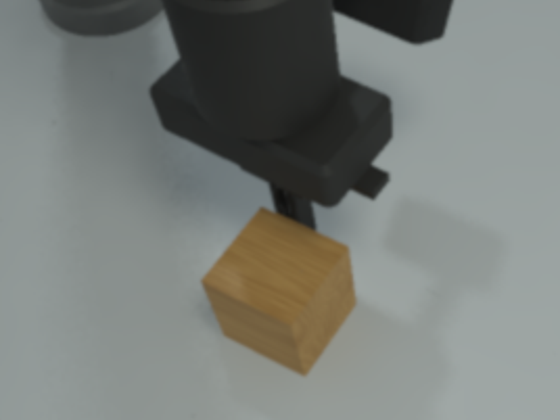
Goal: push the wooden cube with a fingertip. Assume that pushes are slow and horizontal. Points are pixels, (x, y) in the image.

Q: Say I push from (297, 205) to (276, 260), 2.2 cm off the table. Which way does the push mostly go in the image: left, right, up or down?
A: down

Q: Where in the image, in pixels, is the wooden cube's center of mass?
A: (283, 293)

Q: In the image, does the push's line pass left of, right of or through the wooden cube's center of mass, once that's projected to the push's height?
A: Left of it

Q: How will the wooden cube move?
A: It slides, and turns counterclockwise by about 10° (seen from above).
